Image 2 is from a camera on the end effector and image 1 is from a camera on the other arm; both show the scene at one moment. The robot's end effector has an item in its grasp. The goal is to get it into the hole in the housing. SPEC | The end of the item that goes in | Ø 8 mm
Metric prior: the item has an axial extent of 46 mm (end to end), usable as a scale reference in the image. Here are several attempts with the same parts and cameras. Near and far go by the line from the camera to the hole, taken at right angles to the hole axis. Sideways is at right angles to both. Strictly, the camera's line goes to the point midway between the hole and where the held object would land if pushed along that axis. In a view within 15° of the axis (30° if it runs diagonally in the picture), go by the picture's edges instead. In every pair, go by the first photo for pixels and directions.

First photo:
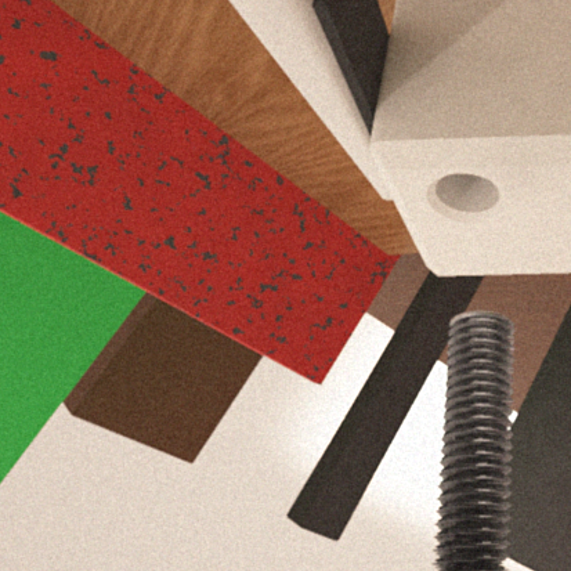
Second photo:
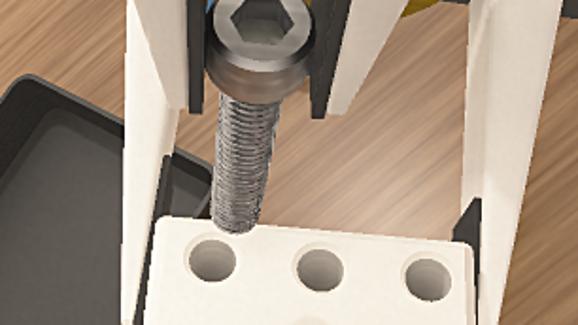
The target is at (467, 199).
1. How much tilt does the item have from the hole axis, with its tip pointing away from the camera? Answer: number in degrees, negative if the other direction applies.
0

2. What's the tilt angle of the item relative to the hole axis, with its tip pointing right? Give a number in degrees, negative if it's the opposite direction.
-1

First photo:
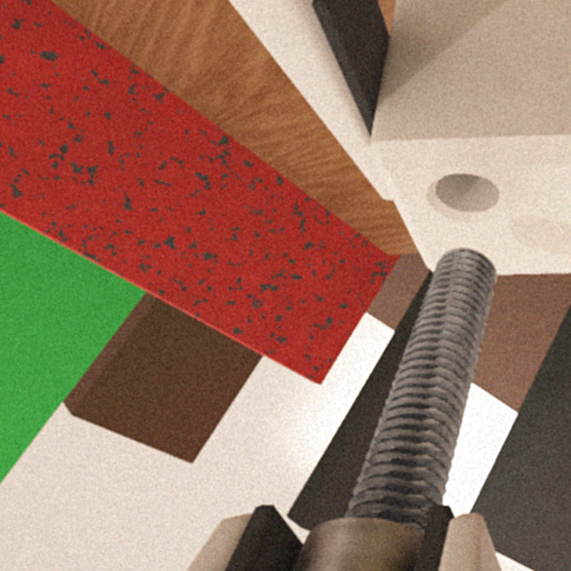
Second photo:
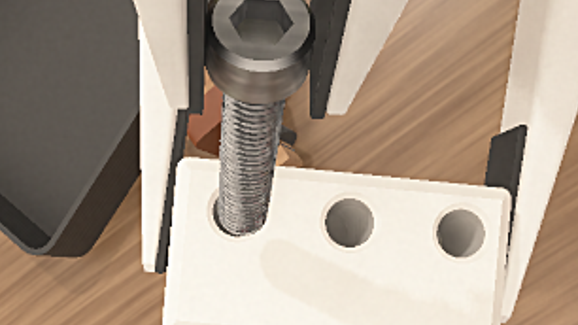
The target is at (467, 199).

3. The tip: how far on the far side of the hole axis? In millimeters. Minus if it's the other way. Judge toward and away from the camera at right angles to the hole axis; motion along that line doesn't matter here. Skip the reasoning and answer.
1.4

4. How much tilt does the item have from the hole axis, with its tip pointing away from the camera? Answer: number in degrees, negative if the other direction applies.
21

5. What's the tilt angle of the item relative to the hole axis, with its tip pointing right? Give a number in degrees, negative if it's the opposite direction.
7

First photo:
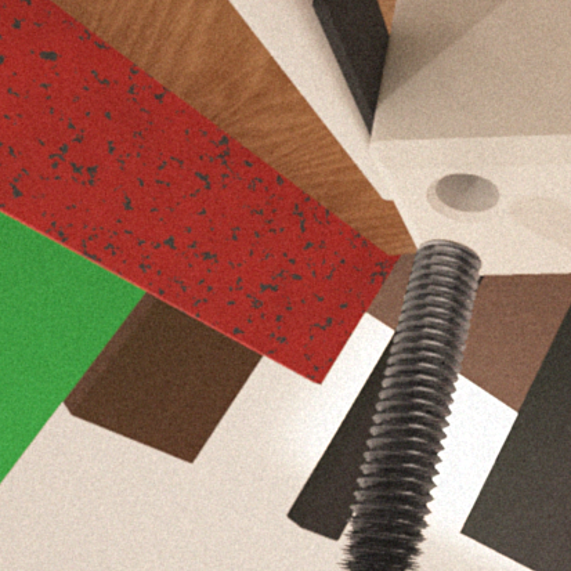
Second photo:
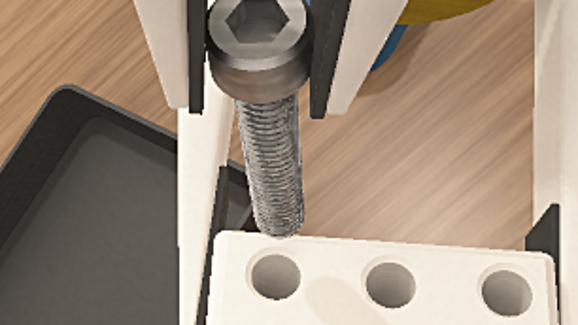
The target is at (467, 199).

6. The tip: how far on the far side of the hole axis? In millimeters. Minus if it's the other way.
-4.3

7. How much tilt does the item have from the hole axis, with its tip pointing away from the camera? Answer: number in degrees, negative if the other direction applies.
-1

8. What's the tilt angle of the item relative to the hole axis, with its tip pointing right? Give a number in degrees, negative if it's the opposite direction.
6

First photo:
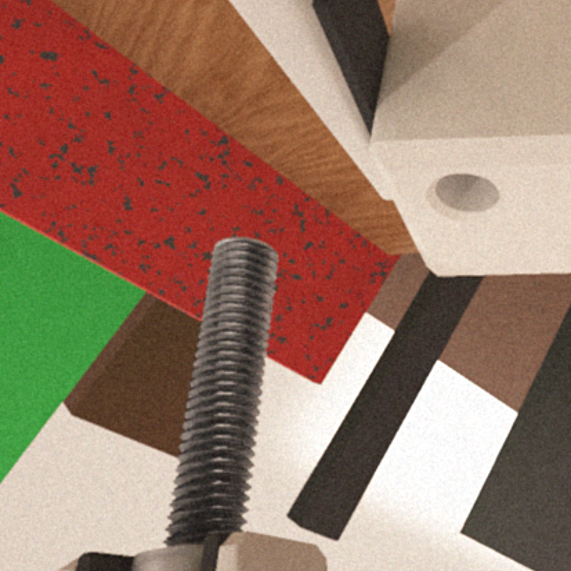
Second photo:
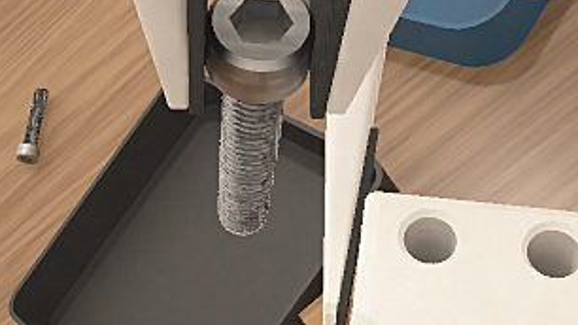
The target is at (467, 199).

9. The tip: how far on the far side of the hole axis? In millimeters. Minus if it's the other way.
15.3

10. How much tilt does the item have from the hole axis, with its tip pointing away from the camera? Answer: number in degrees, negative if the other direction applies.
3

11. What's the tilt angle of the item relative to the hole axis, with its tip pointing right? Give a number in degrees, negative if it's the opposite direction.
-6

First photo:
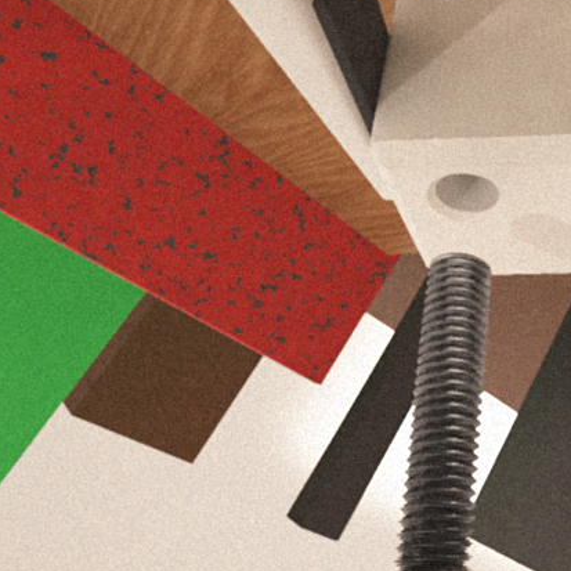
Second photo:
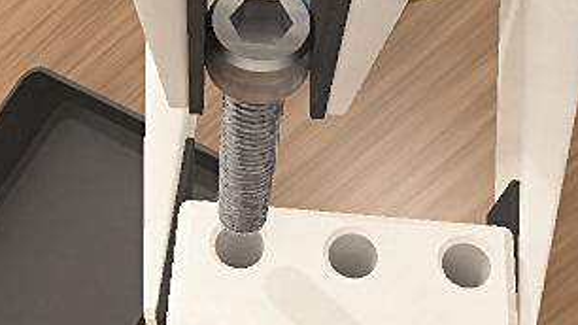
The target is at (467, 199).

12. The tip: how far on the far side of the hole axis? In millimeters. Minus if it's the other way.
0.0

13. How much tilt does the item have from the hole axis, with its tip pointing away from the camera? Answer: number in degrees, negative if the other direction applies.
0

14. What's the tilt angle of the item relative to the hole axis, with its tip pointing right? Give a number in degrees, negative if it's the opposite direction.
0
